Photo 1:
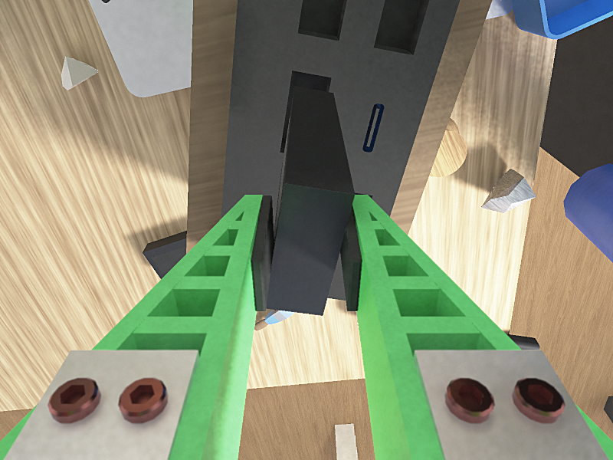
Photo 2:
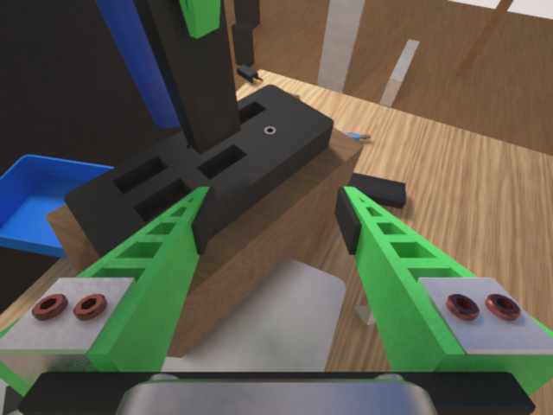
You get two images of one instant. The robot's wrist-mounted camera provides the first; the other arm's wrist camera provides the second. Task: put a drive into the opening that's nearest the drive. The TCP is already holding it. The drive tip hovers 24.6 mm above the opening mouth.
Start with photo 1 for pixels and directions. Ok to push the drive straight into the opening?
Yes. It's lined up and straight, so slide it straight in.
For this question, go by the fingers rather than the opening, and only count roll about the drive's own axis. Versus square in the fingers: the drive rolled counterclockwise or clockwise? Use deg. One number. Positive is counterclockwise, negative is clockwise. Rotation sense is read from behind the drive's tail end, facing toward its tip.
-10
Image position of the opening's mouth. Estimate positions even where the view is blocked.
(304, 116)
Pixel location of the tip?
(306, 133)
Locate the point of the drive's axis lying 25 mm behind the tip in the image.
(305, 158)
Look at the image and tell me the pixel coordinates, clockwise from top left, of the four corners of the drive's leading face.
(294, 85), (333, 92), (316, 176), (281, 171)
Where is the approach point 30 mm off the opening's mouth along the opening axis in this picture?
(304, 140)
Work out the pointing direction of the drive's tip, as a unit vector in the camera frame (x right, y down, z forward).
[0.00, -0.53, 0.85]
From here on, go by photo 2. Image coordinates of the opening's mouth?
(222, 161)
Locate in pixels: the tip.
(215, 136)
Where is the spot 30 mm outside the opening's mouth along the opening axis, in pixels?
(214, 130)
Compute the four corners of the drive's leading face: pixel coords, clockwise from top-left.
(187, 143), (228, 120), (241, 130), (200, 154)
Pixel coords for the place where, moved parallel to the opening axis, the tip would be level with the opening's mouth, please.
(221, 161)
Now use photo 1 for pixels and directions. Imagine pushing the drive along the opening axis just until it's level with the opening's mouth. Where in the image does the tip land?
(306, 115)
